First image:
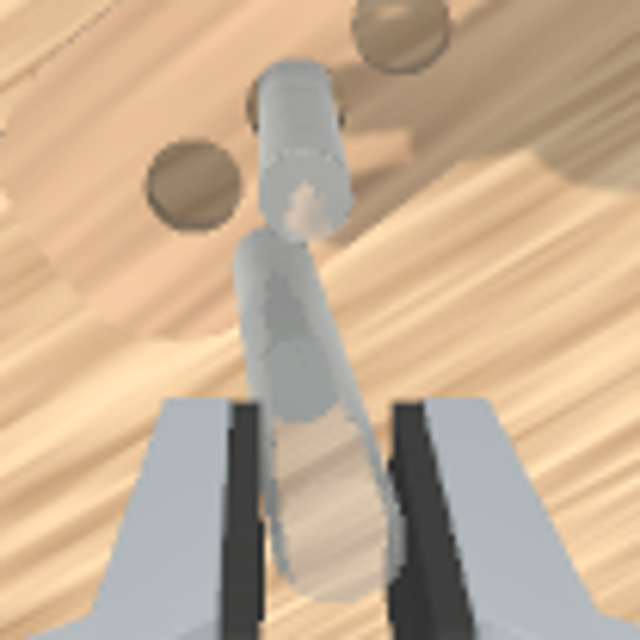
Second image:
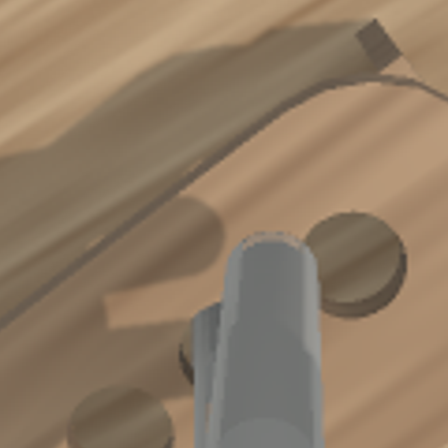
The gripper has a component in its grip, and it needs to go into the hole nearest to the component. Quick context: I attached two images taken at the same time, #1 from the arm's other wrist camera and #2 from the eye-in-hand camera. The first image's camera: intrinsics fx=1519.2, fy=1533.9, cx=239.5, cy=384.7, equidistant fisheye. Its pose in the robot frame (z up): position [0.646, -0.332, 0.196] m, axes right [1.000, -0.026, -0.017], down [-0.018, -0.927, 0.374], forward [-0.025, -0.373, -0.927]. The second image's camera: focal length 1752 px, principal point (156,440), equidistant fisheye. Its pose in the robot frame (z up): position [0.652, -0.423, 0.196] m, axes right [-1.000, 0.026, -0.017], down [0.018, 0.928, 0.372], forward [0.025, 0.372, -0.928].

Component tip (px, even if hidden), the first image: (271,262)
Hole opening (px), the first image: (193,186)
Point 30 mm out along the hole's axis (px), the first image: (179,268)
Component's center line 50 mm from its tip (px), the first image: (312,431)
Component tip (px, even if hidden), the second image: (271,271)
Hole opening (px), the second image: (351,265)
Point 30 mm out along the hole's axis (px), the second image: (383,367)
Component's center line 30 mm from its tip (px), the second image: (266,410)
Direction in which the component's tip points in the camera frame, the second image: [0.07, -0.43, 0.90]
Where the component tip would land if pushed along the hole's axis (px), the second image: (264,226)
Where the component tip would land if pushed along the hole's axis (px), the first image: (271,220)
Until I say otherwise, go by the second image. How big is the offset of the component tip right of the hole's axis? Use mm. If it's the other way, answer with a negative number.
-7.4
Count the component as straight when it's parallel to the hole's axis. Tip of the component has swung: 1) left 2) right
2
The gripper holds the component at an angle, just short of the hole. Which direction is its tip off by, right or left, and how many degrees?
Right, 4 degrees
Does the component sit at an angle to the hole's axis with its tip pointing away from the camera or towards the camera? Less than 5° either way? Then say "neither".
neither
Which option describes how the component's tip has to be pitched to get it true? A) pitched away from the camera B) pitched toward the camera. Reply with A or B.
A
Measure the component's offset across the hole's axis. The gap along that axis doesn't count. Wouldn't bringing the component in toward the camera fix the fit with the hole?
No
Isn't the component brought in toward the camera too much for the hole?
Yes
